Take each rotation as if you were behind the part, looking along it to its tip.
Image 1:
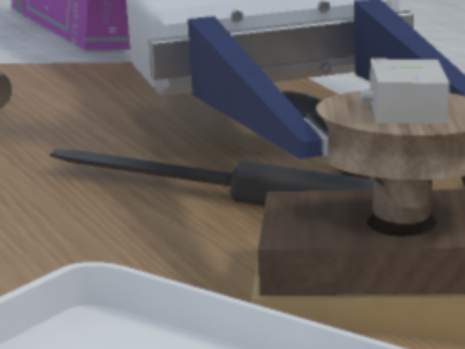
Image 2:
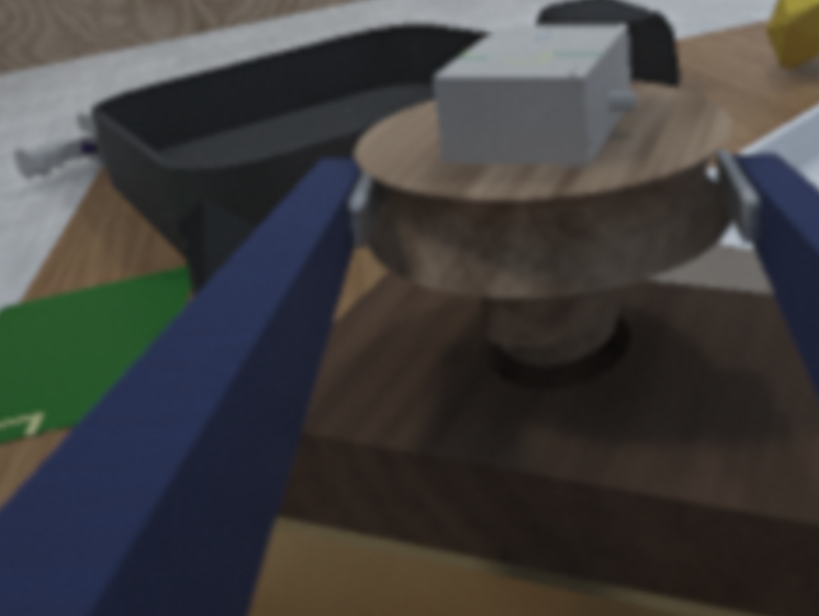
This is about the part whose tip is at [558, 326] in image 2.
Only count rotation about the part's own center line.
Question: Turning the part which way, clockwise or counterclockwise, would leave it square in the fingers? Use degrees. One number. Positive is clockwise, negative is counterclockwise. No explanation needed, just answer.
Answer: -16.1
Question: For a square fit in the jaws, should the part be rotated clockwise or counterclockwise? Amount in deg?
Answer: Counterclockwise, 16.1 degrees
